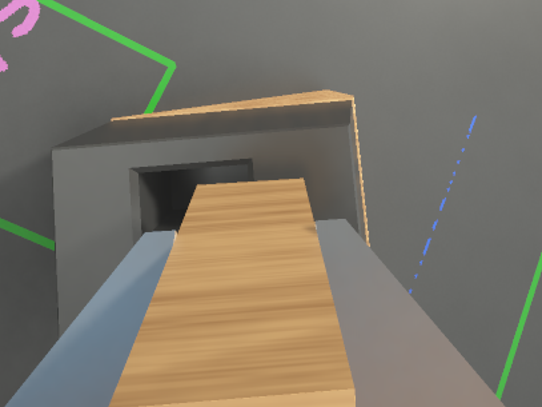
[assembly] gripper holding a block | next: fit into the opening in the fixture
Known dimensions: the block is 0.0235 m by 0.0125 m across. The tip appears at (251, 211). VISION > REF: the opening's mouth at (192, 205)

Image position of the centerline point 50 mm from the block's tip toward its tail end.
(245, 313)

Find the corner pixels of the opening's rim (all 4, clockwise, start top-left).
(135, 174), (246, 165), (251, 236), (139, 244)

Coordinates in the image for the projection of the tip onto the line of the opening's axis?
(183, 216)

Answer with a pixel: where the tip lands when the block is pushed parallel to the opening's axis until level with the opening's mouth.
(257, 200)

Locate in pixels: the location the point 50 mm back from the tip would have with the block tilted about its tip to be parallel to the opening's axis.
(195, 316)

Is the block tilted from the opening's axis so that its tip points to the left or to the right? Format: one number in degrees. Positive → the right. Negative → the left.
-8.2

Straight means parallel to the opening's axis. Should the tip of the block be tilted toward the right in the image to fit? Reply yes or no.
yes

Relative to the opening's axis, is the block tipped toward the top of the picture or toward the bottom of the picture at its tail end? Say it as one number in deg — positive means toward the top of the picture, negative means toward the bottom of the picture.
0.5

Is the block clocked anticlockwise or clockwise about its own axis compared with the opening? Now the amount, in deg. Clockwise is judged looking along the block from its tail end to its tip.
Clockwise, 2.6 deg

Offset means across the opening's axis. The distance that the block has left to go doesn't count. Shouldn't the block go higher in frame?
No

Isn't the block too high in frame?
Yes
